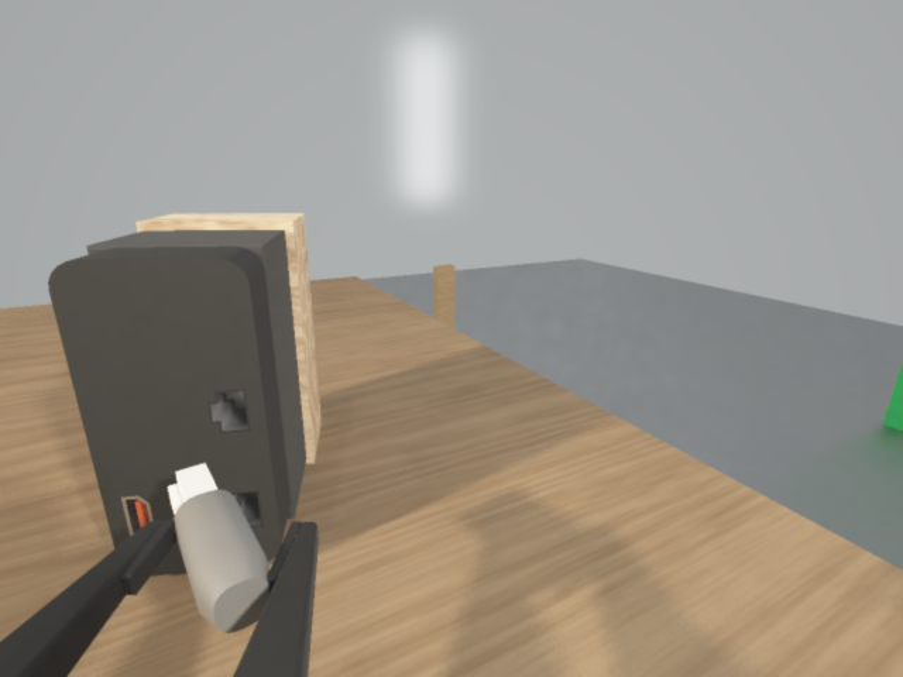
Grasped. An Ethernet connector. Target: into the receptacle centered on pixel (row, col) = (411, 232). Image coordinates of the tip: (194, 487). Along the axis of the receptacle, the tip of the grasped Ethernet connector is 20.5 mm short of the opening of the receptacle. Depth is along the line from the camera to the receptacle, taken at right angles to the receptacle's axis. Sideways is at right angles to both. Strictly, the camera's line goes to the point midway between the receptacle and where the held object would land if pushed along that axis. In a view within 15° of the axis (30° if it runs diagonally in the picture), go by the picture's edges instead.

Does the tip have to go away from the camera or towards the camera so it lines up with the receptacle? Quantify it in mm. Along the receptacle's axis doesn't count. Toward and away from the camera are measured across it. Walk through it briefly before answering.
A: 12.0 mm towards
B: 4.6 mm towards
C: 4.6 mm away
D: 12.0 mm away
Tip at (194, 487), receptacle at (232, 411)
Gap along the axis ≈ 20.5 mm
Pushed straight in, it lands at (216, 445)
Its miss has a component of 37.5 px away from the camera
Scale that way ≈ 3.13 px/mm
Offset = 37.5 / 3.13 = 12.0 mm
Answer: A
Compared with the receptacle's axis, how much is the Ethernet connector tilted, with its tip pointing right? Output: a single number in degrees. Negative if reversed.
-22
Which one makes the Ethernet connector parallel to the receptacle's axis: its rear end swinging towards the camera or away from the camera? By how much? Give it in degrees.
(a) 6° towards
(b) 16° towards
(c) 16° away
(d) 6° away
c
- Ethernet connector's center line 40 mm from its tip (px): (234, 586)
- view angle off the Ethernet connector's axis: 31°
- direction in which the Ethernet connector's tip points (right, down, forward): [-0.60, -0.24, 0.76]
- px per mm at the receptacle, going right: 3.7
